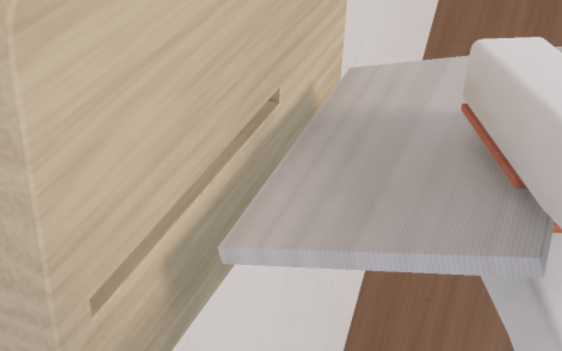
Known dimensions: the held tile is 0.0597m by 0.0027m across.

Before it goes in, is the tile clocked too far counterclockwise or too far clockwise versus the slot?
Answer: clockwise
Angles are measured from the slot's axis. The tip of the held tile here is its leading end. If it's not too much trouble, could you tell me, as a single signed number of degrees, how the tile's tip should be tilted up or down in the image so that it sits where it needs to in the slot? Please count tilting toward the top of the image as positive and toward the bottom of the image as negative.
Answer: +16°
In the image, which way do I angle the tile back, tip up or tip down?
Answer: Tip up
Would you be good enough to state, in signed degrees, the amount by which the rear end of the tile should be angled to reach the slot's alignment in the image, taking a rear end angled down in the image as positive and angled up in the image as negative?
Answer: +16°
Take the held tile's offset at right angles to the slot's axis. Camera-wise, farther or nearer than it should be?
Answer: Farther
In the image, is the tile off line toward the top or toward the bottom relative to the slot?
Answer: Toward the top
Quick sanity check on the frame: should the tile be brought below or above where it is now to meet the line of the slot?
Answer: Below
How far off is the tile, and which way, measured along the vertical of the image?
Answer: 9.3 mm toward the top
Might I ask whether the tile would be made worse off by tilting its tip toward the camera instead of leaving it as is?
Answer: No
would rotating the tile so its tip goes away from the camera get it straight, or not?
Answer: no
